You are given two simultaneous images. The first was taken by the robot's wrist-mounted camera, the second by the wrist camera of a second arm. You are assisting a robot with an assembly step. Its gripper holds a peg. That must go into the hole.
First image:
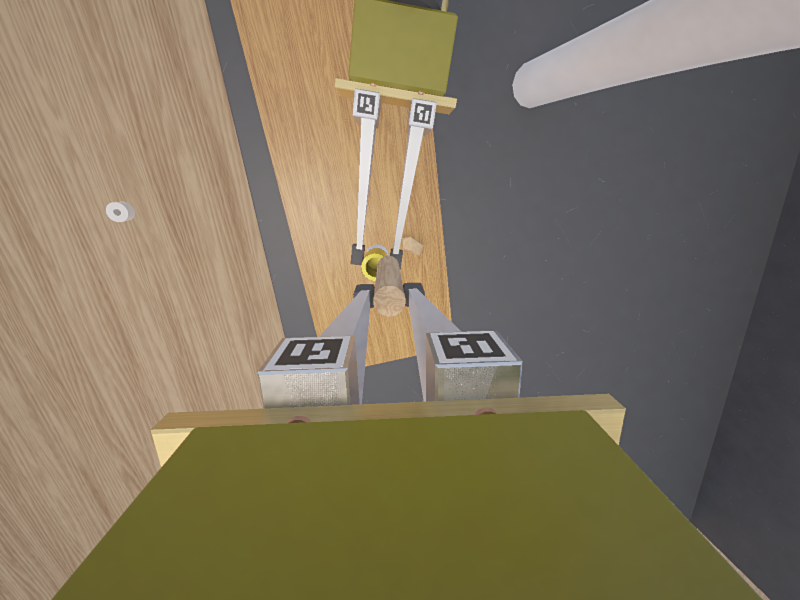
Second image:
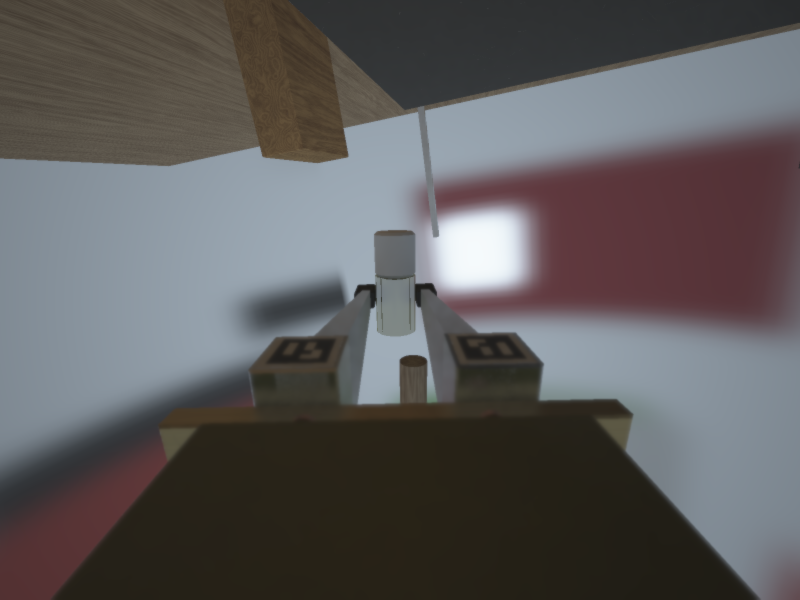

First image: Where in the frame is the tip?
(388, 266)
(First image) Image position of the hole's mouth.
(375, 267)
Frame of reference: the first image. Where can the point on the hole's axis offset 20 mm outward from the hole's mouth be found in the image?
(374, 272)
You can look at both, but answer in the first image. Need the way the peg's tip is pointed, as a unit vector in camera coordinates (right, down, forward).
[-0.04, -0.29, 0.96]
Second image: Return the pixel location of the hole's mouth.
(396, 329)
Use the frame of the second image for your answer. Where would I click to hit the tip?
(413, 360)
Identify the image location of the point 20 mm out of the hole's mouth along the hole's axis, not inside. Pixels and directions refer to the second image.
(396, 361)
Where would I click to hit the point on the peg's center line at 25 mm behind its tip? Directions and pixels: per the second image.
(413, 400)
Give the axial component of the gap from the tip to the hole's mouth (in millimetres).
16.9 mm
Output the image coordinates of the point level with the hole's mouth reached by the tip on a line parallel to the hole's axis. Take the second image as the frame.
(413, 332)
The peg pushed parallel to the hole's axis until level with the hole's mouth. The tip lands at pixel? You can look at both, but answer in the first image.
(388, 262)
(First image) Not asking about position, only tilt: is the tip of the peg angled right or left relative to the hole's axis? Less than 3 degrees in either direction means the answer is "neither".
neither
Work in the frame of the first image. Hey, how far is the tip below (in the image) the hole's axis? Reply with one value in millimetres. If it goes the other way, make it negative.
-4.2
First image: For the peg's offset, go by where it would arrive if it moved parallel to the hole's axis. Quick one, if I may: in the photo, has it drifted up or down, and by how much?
Up, 4.2 mm
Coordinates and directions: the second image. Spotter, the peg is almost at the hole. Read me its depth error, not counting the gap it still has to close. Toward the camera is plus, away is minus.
+5.3 mm
